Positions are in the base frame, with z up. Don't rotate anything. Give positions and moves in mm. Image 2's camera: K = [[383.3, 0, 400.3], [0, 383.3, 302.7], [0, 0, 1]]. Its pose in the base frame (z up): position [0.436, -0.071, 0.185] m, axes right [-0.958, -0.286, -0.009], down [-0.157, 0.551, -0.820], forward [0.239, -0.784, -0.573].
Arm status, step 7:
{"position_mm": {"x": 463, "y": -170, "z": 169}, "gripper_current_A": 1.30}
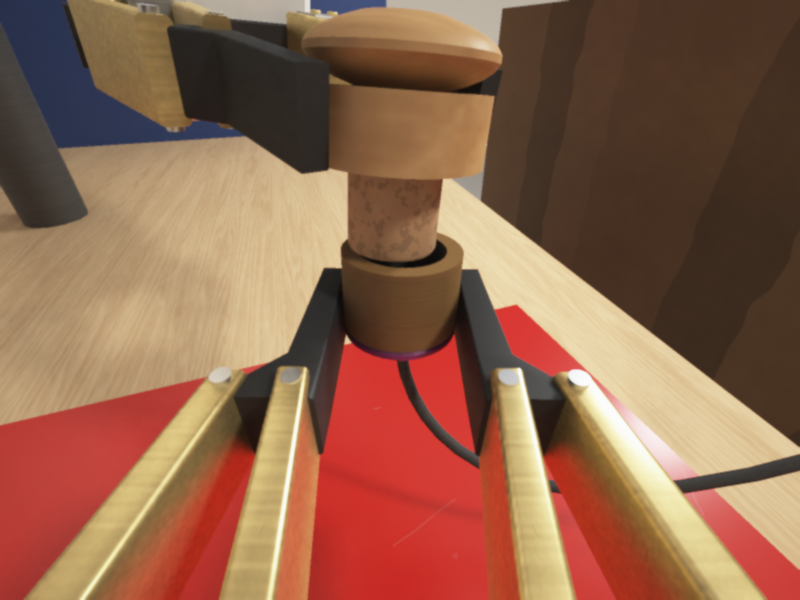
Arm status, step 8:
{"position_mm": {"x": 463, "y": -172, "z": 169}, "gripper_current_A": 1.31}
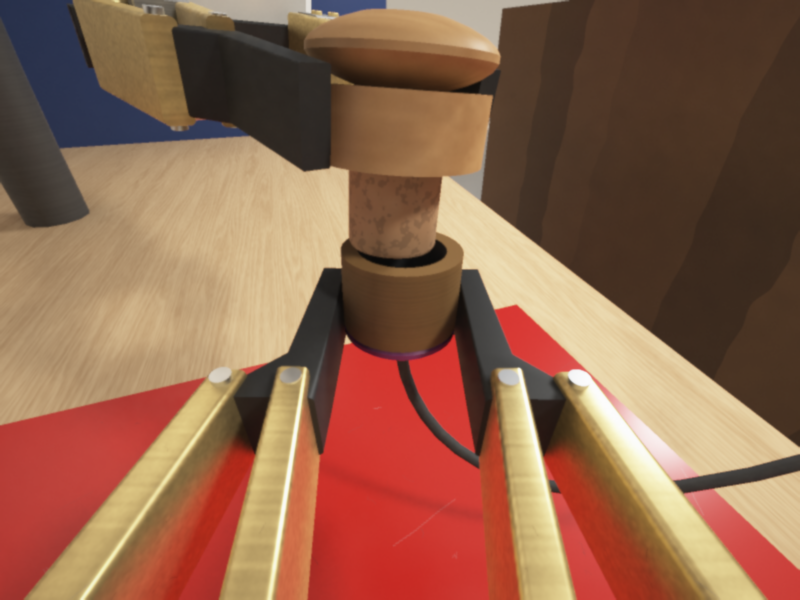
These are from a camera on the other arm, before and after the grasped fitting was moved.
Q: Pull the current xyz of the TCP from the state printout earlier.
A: {"x": 463, "y": -172, "z": 169}
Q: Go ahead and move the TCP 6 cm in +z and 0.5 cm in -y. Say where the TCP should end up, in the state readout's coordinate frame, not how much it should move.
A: {"x": 463, "y": -177, "z": 229}
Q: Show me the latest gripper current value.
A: 1.31 A
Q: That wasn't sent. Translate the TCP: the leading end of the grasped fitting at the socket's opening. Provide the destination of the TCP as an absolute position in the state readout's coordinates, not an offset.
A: {"x": 459, "y": -170, "z": 168}
